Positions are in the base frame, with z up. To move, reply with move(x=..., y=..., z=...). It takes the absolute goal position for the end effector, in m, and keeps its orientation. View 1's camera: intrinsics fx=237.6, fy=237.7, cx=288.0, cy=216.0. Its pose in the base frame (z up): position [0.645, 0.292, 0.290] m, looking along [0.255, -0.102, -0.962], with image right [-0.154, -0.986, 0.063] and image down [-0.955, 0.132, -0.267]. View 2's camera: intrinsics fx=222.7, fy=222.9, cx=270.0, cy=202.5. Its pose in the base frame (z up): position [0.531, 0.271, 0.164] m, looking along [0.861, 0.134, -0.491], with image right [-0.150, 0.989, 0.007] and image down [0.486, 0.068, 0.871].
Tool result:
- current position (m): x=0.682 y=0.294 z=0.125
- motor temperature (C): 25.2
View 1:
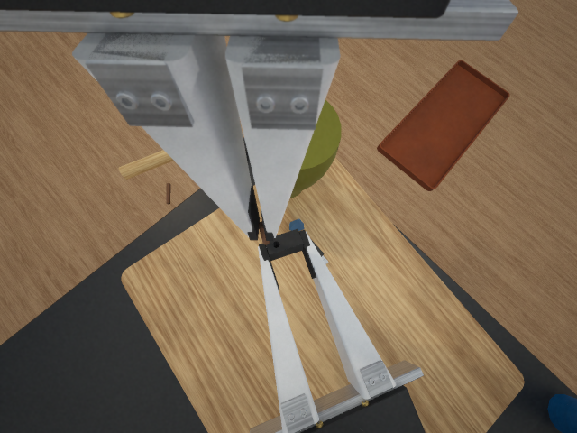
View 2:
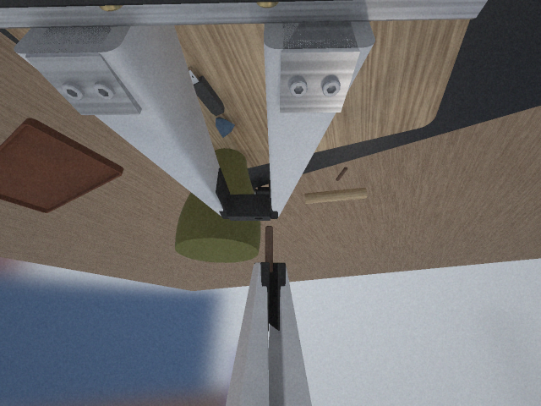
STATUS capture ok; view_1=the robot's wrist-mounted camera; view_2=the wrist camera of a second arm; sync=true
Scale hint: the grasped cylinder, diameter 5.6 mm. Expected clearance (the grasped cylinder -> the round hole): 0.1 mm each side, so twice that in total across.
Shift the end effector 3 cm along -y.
move(x=0.682, y=0.264, z=0.125)
